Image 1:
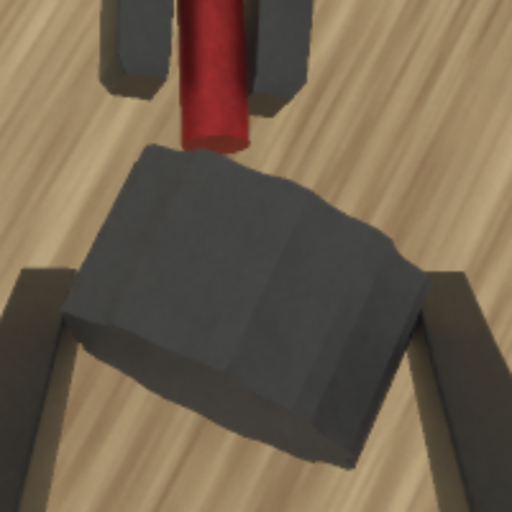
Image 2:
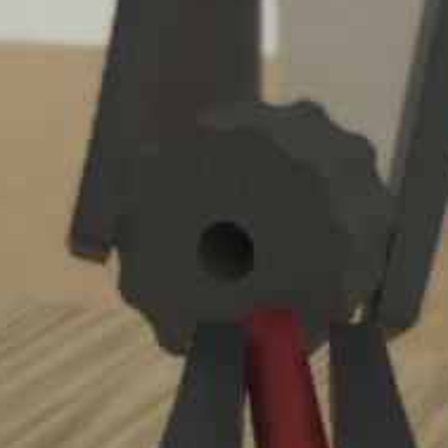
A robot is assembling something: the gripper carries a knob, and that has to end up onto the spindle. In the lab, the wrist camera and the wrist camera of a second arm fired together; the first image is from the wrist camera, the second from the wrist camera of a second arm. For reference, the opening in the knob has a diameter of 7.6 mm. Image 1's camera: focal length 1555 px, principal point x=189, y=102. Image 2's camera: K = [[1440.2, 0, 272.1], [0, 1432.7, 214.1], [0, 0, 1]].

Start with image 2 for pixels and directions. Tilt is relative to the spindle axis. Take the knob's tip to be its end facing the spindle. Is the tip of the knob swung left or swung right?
It's swung left.
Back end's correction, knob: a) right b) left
b
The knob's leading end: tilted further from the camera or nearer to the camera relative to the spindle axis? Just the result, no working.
nearer
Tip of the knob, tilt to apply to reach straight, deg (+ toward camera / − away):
-11°
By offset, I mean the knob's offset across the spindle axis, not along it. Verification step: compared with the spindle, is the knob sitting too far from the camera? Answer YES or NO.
NO
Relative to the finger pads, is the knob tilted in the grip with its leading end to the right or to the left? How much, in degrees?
25 degrees left
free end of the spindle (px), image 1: x=215, y=145
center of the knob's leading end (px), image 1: x=281, y=227
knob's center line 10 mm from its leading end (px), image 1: x=239, y=315
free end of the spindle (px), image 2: x=270, y=334
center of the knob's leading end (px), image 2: x=226, y=251
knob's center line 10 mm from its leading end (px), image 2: x=258, y=231
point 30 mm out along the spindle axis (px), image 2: x=253, y=237
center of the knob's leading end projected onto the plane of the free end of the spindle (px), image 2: x=230, y=285
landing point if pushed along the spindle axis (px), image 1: x=276, y=130
